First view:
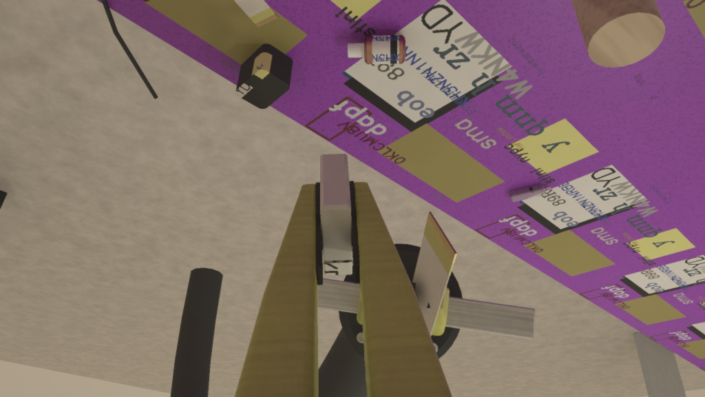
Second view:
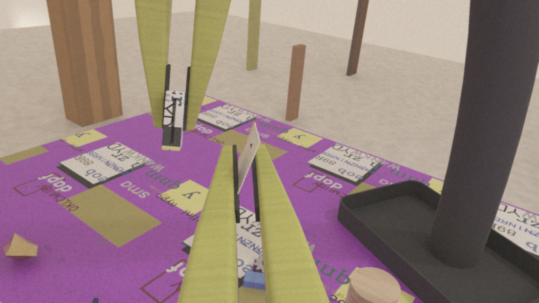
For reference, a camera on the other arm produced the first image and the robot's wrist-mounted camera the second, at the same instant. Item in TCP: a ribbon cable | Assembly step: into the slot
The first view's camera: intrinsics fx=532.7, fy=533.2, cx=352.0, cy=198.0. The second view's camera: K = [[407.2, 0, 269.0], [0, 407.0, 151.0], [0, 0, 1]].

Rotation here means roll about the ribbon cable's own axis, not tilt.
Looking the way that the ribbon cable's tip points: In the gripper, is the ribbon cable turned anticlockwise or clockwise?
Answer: clockwise
